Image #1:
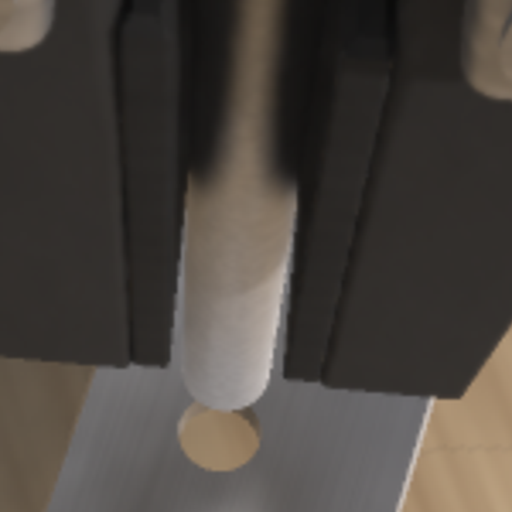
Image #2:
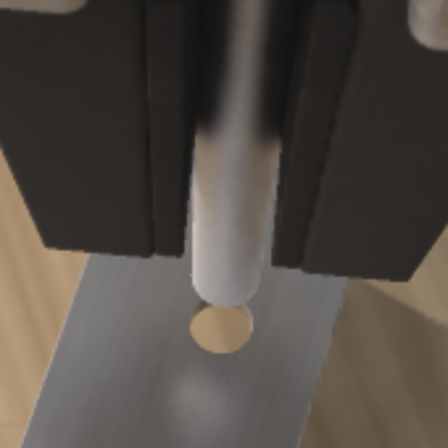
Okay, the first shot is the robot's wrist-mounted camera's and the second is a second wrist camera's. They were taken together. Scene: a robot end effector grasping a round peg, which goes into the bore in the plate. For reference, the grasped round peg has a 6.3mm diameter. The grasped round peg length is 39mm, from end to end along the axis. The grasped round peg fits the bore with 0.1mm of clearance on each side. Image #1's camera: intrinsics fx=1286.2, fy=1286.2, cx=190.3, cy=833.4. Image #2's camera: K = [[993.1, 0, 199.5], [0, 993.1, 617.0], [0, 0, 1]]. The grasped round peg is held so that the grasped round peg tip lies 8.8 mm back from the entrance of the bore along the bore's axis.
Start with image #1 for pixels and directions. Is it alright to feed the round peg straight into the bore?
Yes. It's lined up and straight, so slide it straight in.

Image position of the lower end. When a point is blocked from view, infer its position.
(225, 375)

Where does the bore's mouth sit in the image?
(219, 432)

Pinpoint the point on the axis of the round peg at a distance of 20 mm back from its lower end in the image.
(242, 192)

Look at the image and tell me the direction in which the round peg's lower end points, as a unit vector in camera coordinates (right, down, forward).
[-0.02, 0.17, 0.99]

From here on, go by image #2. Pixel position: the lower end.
(225, 279)

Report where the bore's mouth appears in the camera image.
(221, 323)

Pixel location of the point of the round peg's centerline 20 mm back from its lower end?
(238, 142)

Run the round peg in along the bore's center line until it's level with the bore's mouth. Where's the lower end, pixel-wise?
(221, 323)

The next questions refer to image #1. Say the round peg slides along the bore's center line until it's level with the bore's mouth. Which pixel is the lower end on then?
(219, 432)

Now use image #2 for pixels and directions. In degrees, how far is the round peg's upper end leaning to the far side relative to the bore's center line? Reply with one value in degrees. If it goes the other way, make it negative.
0
